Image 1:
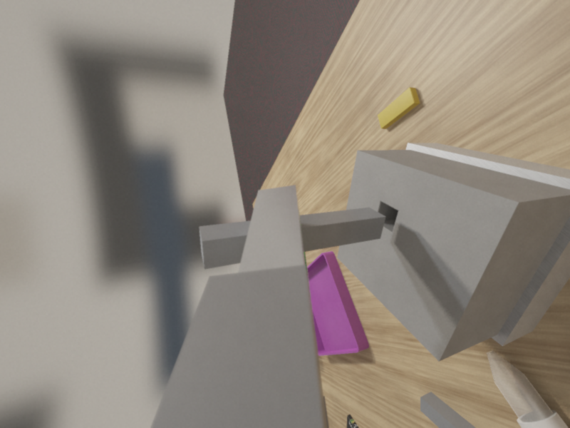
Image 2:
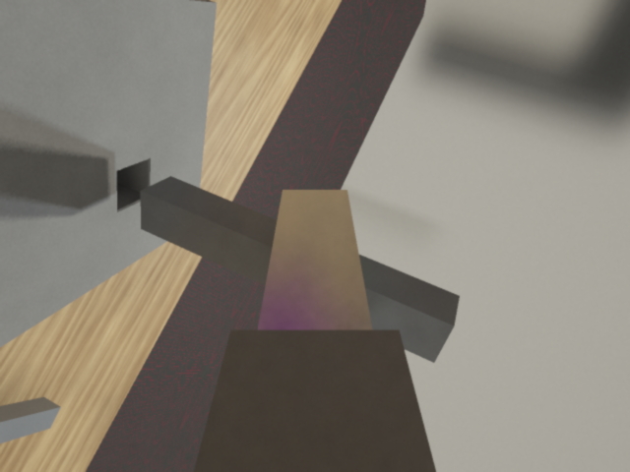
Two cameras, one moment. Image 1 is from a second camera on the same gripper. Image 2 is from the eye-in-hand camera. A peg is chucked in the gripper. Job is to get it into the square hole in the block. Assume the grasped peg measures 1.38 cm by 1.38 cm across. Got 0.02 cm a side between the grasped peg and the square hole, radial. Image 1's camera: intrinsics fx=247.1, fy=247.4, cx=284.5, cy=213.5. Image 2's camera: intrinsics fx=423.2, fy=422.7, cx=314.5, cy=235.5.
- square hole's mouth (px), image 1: (386, 216)
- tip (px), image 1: (374, 222)
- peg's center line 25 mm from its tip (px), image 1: (338, 227)
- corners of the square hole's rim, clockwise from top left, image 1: (380, 201), (397, 210), (391, 232), (375, 221)
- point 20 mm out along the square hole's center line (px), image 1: (359, 220)
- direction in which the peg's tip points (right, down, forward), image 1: [0.92, -0.10, 0.37]
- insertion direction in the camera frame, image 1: [0.92, -0.10, 0.37]
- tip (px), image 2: (156, 202)
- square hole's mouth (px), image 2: (134, 184)
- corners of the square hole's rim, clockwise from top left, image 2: (117, 171), (149, 159), (148, 196), (118, 210)
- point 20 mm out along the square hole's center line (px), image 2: (184, 206)
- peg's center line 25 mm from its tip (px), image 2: (222, 231)
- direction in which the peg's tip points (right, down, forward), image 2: [-0.90, -0.37, 0.22]
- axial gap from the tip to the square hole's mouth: 13 mm
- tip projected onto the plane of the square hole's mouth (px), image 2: (124, 188)
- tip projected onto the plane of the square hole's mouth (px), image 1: (391, 220)
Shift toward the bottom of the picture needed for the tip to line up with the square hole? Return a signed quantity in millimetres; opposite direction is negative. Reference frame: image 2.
-2
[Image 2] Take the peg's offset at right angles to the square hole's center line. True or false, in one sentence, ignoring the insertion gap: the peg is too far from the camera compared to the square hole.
False, it is not too far from the camera.
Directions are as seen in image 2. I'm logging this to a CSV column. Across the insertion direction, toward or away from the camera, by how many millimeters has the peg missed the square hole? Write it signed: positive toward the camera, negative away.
4
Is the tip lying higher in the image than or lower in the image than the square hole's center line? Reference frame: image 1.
lower
